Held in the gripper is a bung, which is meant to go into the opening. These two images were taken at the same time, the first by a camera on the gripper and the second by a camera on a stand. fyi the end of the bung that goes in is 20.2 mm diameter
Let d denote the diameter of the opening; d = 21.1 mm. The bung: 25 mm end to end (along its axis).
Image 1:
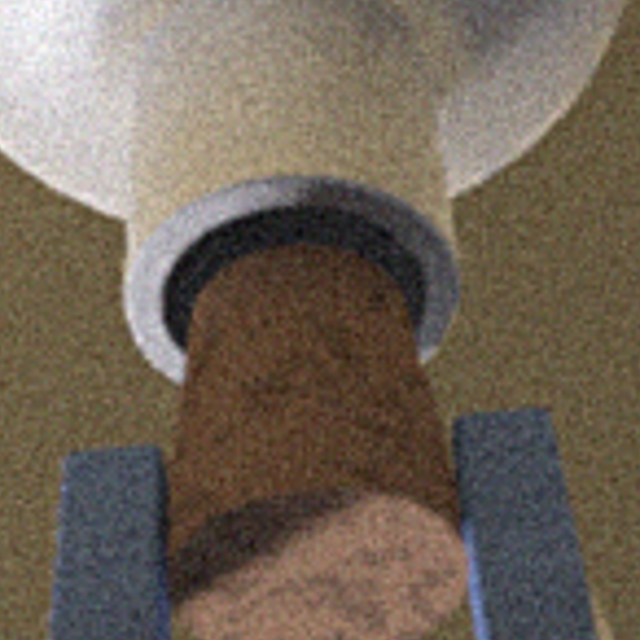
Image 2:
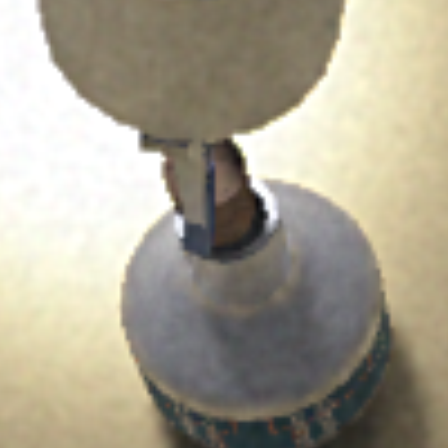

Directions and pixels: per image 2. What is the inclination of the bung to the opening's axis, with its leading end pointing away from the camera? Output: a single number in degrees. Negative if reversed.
0
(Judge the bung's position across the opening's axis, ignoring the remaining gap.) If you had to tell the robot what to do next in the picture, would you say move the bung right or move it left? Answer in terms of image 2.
I'd say move it right.
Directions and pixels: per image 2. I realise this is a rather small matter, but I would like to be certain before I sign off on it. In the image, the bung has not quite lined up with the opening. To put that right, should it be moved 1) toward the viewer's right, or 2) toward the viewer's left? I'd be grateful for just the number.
1
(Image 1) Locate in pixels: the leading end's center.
(299, 320)
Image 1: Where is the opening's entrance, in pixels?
(294, 303)
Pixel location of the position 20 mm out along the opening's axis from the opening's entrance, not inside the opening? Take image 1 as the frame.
(307, 505)
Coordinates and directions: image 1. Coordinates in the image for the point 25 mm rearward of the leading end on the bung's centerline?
(317, 579)
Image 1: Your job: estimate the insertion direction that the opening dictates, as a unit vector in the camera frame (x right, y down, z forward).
[-0.09, -0.76, 0.65]
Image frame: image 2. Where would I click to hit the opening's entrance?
(226, 216)
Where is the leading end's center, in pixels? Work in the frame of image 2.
(219, 216)
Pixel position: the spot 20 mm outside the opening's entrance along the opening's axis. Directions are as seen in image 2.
(215, 178)
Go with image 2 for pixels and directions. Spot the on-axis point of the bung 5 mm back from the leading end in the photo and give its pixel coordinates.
(216, 206)
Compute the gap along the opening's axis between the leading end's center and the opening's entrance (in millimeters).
0.2 mm
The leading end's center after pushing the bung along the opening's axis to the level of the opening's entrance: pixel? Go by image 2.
(219, 216)
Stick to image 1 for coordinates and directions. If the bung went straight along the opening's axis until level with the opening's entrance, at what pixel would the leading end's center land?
(299, 319)
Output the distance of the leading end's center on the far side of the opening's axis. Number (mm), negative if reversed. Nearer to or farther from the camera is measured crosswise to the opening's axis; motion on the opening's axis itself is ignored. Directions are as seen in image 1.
1.8
